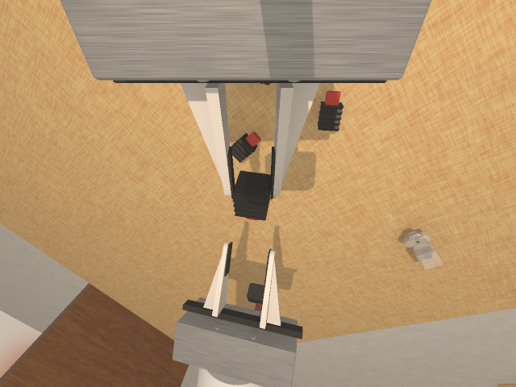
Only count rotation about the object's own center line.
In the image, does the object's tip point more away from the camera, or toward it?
Away
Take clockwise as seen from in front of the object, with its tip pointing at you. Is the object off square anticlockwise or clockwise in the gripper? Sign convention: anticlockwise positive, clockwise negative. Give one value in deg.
11
